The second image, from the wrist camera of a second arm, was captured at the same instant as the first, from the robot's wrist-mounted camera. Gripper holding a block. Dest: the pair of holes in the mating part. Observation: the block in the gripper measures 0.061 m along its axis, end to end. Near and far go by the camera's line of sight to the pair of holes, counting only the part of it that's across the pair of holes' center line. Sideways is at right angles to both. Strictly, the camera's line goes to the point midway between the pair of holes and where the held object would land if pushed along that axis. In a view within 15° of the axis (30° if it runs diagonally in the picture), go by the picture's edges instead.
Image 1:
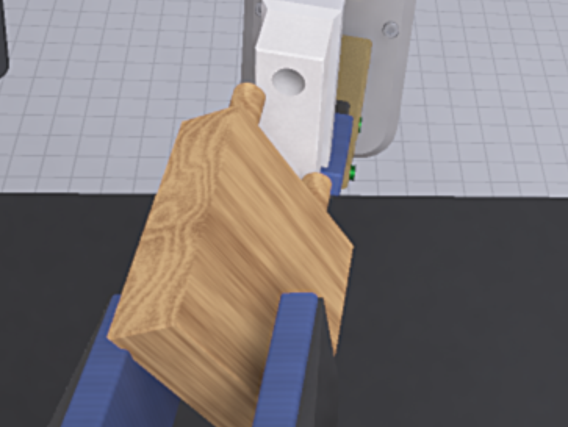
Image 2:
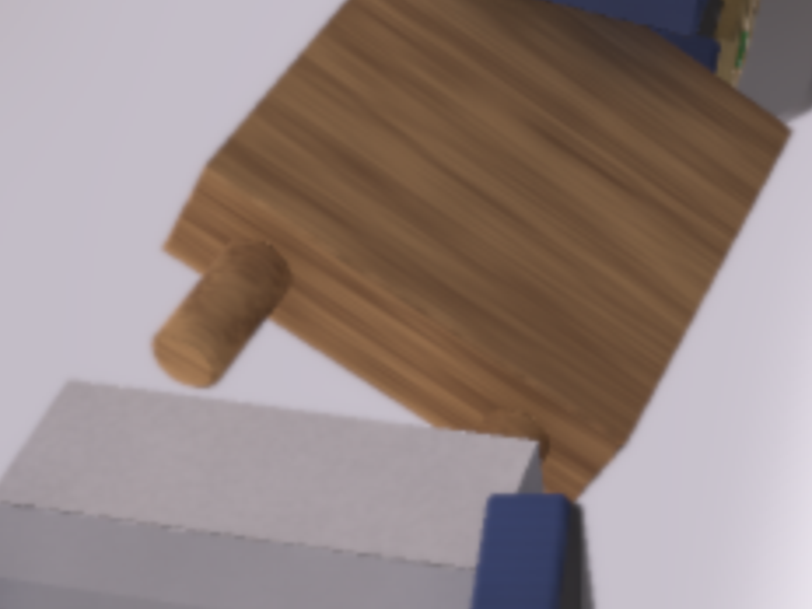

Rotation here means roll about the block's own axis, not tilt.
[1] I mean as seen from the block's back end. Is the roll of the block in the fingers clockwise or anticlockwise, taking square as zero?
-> Anticlockwise
